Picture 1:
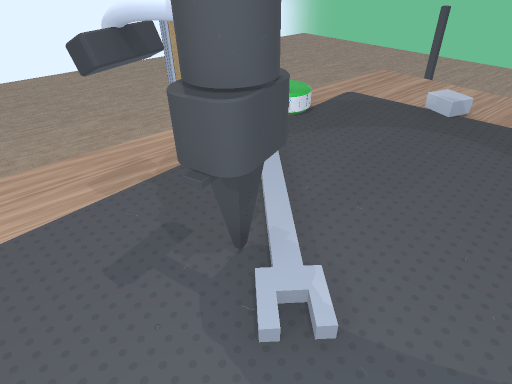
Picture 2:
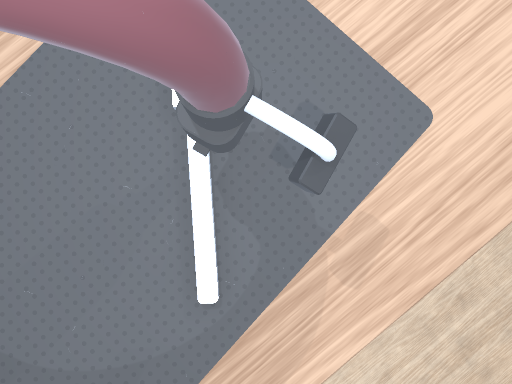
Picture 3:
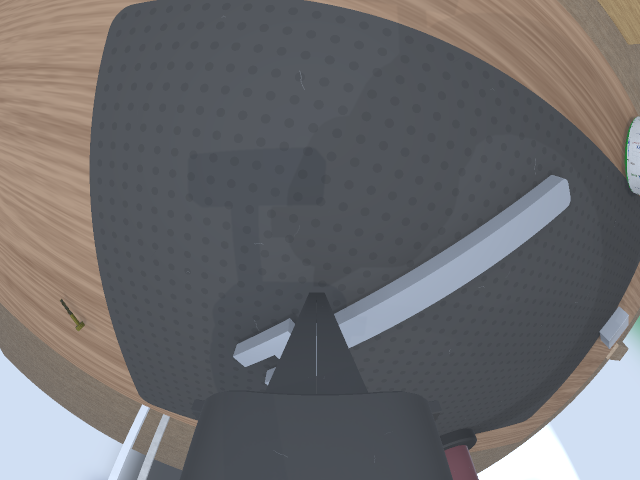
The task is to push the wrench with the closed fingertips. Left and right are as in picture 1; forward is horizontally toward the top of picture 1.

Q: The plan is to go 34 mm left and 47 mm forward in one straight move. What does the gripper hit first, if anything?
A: Nothing
